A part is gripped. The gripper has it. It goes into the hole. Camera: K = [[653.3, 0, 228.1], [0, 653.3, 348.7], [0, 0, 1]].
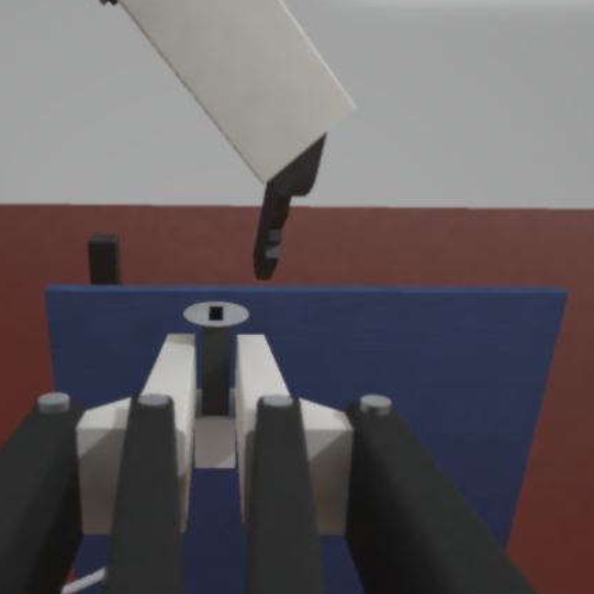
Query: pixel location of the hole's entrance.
[216, 313]

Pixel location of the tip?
[261, 277]

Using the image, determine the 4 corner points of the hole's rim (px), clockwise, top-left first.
[209, 306], [223, 306], [223, 321], [208, 321]

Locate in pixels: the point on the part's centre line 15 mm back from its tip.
[275, 211]

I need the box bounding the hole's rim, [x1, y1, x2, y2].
[208, 306, 223, 321]

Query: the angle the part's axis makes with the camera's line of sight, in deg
59

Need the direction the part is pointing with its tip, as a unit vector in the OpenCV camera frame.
[-0.14, 0.78, 0.61]

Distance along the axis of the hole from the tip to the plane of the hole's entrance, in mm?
8.3 mm

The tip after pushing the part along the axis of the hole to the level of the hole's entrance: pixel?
[260, 314]

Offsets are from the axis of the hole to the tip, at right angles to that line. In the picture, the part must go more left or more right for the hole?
More left

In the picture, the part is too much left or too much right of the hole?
Too much right

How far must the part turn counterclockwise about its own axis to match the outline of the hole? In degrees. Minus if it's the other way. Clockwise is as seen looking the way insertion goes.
-15

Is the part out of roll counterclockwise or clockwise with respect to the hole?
counterclockwise

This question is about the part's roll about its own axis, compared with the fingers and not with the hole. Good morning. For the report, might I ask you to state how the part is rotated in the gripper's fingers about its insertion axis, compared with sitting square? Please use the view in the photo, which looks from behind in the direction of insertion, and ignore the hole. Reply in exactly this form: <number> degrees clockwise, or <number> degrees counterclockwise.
16 degrees counterclockwise

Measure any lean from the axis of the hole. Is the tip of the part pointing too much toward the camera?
No

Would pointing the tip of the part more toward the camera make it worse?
No

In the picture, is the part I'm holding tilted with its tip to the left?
Yes

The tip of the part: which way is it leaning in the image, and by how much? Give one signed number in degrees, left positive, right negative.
7°
